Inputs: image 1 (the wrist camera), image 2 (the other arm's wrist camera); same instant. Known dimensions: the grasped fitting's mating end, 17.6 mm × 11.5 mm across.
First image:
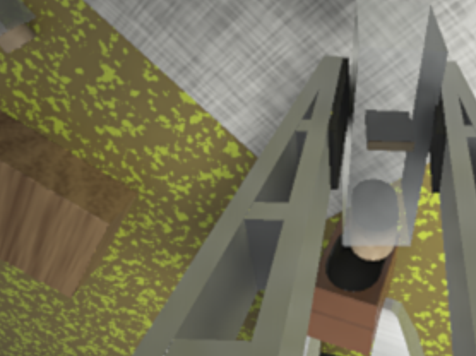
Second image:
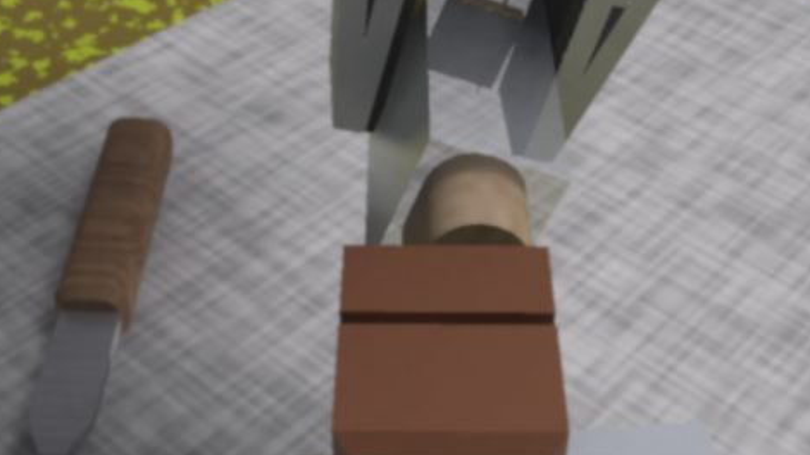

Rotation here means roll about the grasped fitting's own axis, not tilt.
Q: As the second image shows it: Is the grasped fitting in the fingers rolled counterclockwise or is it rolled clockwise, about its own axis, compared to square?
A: Clockwise
